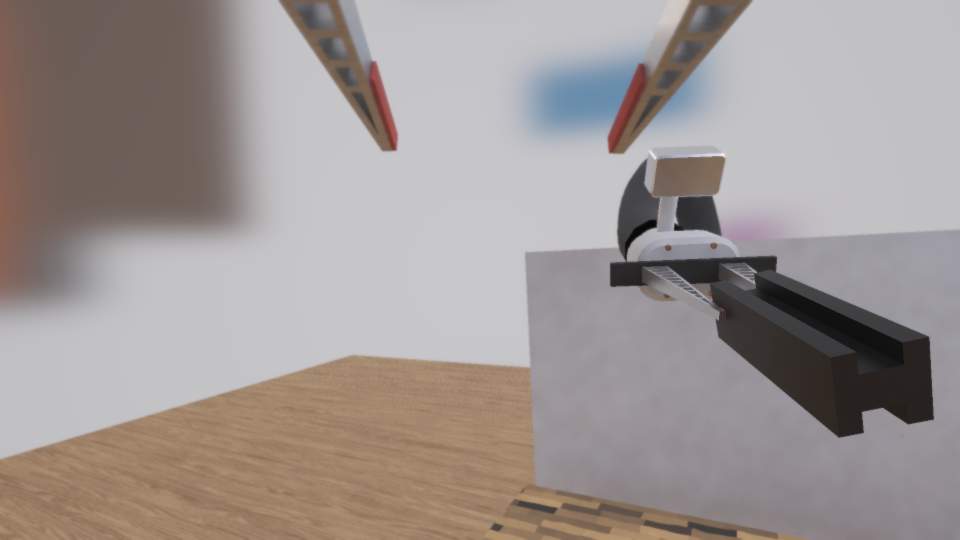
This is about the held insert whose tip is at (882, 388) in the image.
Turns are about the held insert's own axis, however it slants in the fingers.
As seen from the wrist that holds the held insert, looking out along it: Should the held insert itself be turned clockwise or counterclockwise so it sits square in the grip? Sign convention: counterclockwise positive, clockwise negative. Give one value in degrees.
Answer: 11

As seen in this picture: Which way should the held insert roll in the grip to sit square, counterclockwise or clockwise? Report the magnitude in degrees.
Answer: 11 degrees clockwise

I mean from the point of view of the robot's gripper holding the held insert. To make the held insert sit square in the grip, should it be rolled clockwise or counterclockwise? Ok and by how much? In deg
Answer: 11 degrees counterclockwise
